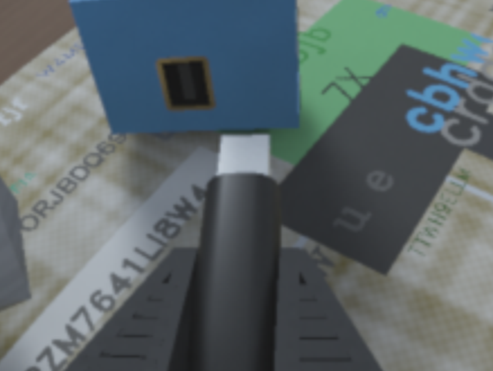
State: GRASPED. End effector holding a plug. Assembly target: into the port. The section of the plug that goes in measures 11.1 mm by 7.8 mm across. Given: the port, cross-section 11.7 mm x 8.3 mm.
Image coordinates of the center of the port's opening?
[186, 84]
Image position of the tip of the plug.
[247, 158]
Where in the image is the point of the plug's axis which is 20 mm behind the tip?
[241, 251]
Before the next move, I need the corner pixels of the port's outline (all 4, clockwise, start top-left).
[161, 62], [202, 60], [210, 105], [171, 107]
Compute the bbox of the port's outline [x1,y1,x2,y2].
[161, 60, 210, 107]
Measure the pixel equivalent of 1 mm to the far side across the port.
3.8
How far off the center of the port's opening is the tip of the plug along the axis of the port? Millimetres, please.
22 mm
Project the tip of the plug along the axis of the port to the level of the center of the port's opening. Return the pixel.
[254, 79]
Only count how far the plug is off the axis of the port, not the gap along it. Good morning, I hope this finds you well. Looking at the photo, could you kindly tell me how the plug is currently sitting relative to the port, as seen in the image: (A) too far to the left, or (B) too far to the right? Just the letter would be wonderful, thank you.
B
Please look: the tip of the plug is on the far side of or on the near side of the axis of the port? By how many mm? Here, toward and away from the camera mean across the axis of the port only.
4 mm to the near side
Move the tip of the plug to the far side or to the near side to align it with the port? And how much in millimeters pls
4 mm to the far side
